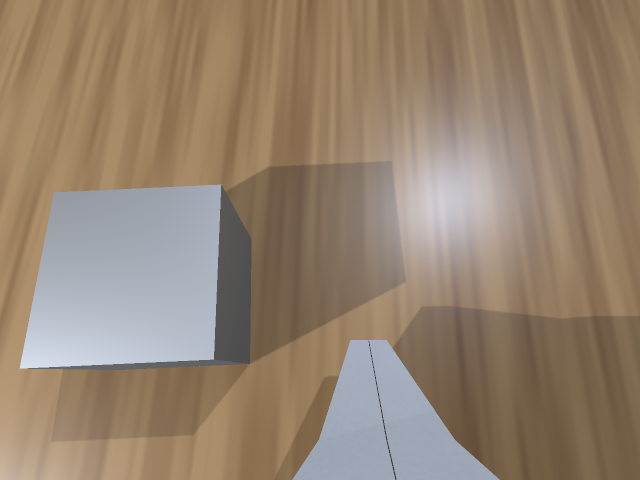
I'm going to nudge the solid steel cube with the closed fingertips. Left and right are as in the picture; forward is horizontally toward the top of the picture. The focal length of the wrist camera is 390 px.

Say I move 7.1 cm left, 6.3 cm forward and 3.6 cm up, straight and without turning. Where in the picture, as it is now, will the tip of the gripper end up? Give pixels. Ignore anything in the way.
[41, 53]

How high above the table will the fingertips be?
4.7 cm

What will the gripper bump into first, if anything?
The solid steel cube
